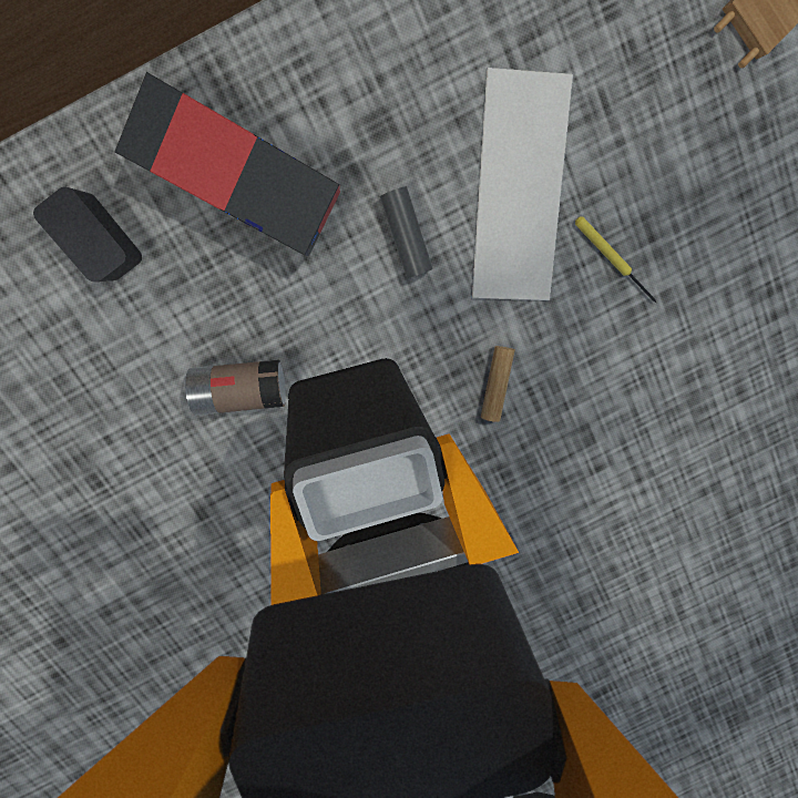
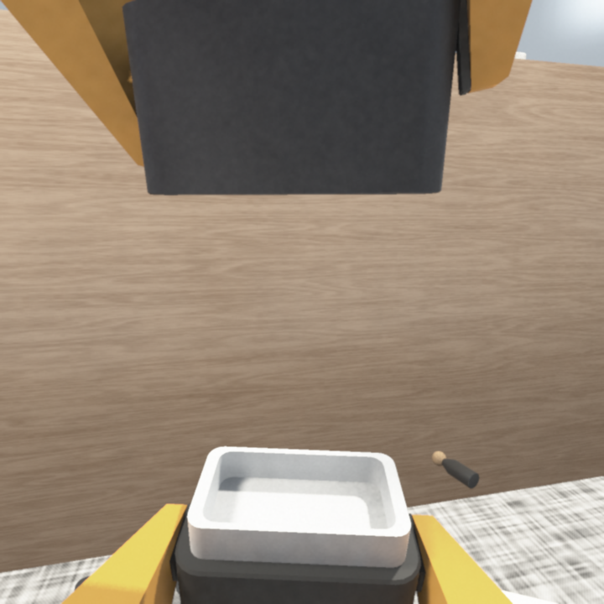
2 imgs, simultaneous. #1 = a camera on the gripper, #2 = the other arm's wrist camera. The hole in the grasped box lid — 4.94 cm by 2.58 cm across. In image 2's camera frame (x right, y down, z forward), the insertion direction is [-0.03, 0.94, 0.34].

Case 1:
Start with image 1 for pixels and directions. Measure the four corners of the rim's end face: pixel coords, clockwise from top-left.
(290, 484), (431, 445), (444, 505), (311, 543)

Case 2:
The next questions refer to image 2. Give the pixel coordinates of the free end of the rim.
(300, 485)

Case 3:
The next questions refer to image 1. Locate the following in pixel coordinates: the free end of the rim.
(370, 495)

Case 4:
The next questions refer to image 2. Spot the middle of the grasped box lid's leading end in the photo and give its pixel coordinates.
(295, 189)

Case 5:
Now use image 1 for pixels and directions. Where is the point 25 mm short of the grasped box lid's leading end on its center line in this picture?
(398, 748)

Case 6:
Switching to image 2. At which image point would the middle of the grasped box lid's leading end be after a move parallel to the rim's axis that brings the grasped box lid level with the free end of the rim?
(289, 459)

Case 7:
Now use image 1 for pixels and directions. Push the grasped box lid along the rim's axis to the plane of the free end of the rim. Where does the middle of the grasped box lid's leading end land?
(355, 476)

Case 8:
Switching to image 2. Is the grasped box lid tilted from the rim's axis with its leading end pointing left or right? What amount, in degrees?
right, 2.4 degrees

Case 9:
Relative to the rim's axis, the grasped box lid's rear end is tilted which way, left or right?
left

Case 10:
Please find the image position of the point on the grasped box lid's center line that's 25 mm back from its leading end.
(293, 45)

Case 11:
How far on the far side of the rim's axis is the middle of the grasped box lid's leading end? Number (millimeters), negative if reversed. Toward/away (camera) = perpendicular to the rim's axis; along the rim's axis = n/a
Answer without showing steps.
9

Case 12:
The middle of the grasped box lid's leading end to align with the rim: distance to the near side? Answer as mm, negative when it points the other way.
9

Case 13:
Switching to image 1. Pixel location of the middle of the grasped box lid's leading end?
(384, 634)

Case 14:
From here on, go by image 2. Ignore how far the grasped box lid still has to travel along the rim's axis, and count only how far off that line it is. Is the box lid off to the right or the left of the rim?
It's off to the left.

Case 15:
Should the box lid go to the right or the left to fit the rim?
It should go to the right.

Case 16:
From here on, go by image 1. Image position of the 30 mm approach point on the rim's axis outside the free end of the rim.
(382, 551)

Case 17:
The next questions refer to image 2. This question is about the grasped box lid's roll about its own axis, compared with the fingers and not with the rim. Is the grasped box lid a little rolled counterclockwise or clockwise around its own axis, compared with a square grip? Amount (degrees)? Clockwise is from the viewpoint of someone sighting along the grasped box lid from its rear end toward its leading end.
counterclockwise, 10.7 degrees

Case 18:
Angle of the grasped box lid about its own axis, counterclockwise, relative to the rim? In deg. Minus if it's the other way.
-4.4

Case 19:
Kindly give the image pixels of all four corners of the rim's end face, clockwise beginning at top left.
(211, 446), (391, 453), (414, 537), (183, 527)
